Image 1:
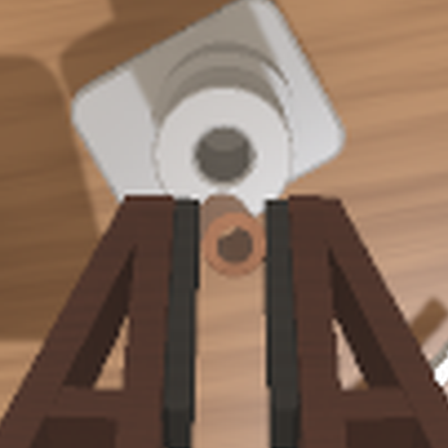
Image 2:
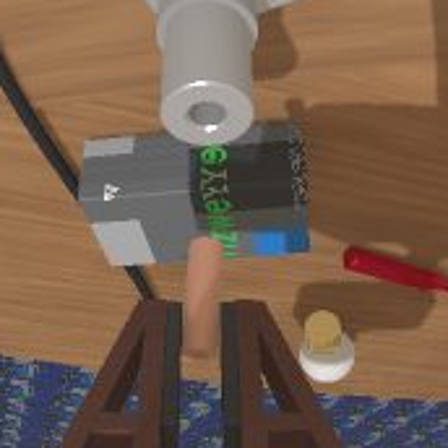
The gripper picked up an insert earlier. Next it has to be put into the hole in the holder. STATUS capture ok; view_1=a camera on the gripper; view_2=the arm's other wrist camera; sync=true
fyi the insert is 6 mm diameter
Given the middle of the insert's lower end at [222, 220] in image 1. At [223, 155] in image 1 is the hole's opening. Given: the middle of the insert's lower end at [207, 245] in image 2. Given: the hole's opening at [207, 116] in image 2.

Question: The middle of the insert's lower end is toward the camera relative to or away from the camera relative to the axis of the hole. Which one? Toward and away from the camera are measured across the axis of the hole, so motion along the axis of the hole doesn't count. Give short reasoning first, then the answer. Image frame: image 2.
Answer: Tip at [207, 245], hole at [207, 116]
Gap along the axis ≈ 31.1 mm
Pushed straight in, it lands at [206, 111]
Its miss has a component of 4.8 px toward the camera
Scale that way ≈ 3.37 px/mm
Offset = 4.8 / 3.37 = 1.4 mm
Final answer: Toward
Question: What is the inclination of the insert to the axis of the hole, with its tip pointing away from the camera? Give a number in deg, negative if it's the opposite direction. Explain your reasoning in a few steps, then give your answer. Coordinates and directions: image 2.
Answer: If it were straight, the insert would be seen about 58° from end-on
It's seen about 65° from end-on
Its rear end leans 65 - 58 = 7° away from the camera, so its tip points toward the camera
Final answer: -7
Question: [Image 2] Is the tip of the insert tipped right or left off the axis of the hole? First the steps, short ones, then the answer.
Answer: Tip at [207, 245]
10 mm back along its center line: [203, 299]
If it were straight, that would be at [207, 296]
The difference has a component of 4.2 px left
At about 6.03 px/mm, that's 4.2 / 6.03 = 0.7 mm
Its rear end leans asin(0.7 / 10) = 4° that way, so its tip points right
Final answer: Right
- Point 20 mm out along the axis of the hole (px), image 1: [222, 186]
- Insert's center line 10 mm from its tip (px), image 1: [228, 232]
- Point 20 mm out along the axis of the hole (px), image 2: [207, 197]
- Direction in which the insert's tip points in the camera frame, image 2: [0.07, -0.88, 0.48]
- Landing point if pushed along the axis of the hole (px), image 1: [224, 166]
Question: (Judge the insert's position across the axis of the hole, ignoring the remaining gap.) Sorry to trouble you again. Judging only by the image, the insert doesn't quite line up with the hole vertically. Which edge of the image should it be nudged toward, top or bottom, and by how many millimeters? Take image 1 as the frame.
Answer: Top, 1.4 mm
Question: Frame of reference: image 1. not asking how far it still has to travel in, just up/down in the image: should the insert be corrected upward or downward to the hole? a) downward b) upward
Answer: b
